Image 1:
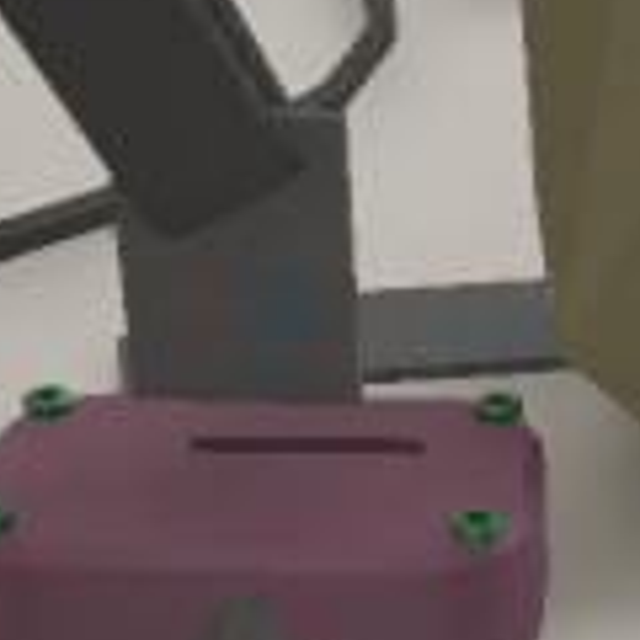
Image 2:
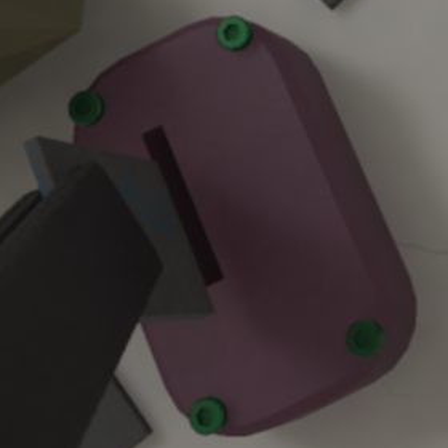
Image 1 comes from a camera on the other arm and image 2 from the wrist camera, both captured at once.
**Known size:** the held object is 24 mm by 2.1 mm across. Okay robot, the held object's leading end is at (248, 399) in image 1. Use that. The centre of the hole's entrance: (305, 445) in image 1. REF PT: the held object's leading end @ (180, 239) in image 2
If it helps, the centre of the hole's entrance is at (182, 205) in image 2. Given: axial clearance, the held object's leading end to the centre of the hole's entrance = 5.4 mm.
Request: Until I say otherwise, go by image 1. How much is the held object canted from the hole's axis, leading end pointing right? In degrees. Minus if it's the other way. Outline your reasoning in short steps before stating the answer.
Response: Leading end at (248, 399)
20 mm back along its center line: (234, 223)
If it were straight, that would be at (230, 223)
The difference has a component of 4.0 px right
At about 9.96 px/mm, that's 4.0 / 9.96 = 0.4 mm
Its tail end leans asin(0.4 / 20) = 1° that way, so its leading end points left
Final answer: -1
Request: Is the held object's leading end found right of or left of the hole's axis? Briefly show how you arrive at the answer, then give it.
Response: Leading end at (248, 399), hole at (305, 445)
Gap along the axis ≈ 5.4 mm
Pushed straight in, it lands at (253, 444)
Its miss has a component of 51.6 px left
Scale that way ≈ 9.41 px/mm
Offset = 51.6 / 9.41 = 5.5 mm
Final answer: left
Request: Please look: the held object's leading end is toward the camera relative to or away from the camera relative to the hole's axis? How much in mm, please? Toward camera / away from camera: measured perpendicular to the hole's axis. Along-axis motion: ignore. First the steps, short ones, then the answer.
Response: Image 1: leading end at (248, 399), hole at (305, 445)
Image 2: leading end at (180, 239), hole at (182, 205)
Let g be the gap along the axis, d the offset away from image 1's camera, and s the offset to the right in image 1
s ≈ -5.5 mm
In image 1 it looks 5.3 mm out along the axis: 0.88 g + 0.47 d + 0.01 s = 5.3
In image 2 it looks 4.8 mm across the axis (down is positive): 0.69 d - 0.72 s = 4.8
Solving: g = 5.4 mm, d = 1.2 mm
Final answer: away, 1.2 mm
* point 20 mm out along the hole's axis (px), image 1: (289, 273)
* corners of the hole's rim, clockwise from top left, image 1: (190, 435), (425, 439), (421, 454), (184, 451)
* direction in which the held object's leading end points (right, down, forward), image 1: [-0.02, 0.84, 0.55]
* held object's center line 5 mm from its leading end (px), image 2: (164, 237)
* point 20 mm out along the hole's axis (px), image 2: (118, 198)
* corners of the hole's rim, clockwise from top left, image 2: (141, 134), (161, 124), (224, 278), (203, 289)
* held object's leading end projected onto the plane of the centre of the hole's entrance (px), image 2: (195, 239)
